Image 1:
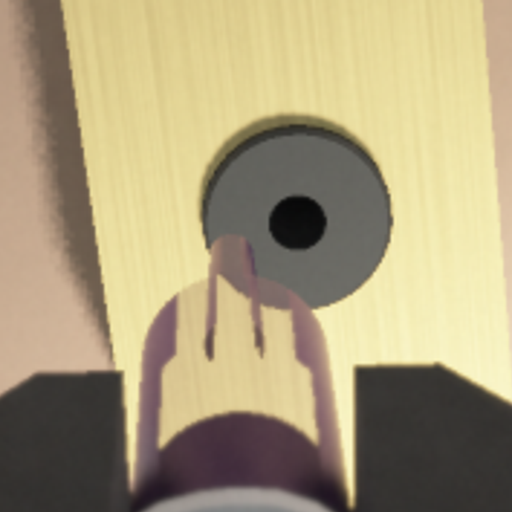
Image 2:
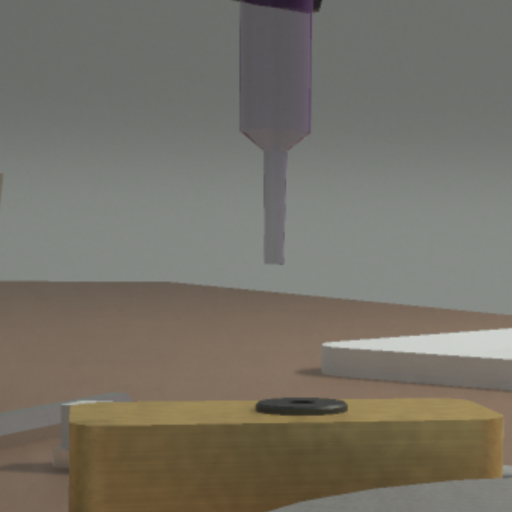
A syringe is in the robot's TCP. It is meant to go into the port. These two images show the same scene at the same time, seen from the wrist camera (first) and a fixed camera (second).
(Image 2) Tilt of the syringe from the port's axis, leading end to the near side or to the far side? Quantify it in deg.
0 degrees
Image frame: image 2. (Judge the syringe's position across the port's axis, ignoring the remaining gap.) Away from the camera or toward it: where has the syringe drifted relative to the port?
Toward it
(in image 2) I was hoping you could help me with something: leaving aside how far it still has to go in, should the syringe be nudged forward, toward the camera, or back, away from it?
back
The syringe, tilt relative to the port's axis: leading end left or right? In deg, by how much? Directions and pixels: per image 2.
0 degrees
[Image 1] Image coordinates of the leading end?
(231, 255)
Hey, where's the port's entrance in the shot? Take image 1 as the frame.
(297, 223)
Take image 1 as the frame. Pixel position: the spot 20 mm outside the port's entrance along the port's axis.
(307, 308)
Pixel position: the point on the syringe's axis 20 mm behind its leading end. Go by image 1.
(235, 358)
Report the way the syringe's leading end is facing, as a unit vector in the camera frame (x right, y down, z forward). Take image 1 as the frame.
[-0.02, -0.37, 0.93]
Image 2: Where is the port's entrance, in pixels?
(301, 402)
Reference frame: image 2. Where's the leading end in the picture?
(274, 264)
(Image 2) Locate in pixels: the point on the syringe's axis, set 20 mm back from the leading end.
(275, 137)
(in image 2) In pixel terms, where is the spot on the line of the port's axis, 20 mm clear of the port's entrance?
(303, 279)
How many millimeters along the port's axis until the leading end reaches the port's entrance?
22.4 mm
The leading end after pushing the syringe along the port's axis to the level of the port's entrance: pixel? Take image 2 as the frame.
(272, 405)
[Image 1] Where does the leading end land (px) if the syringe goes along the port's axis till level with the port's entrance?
(229, 164)
